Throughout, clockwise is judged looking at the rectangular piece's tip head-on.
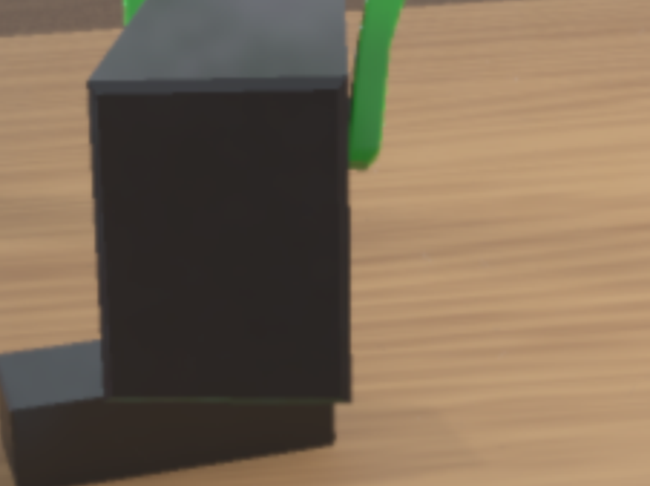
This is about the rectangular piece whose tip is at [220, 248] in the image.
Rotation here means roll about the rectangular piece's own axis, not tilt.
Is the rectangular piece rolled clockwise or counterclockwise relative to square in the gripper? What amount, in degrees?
7° counterclockwise

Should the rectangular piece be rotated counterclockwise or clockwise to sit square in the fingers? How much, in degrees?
7° clockwise
